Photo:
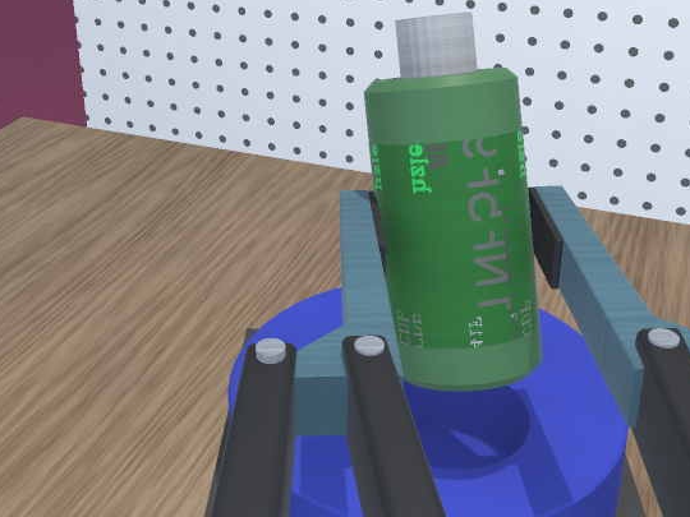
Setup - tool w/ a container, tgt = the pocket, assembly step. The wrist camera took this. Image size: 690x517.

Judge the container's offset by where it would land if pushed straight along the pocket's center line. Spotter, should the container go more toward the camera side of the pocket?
No

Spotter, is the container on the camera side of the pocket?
Yes

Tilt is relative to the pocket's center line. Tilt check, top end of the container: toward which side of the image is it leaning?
Left

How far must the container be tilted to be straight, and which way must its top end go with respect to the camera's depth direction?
18 degrees, top end toward the camera

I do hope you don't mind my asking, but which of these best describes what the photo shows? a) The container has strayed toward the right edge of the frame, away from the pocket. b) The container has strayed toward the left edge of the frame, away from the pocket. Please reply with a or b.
a
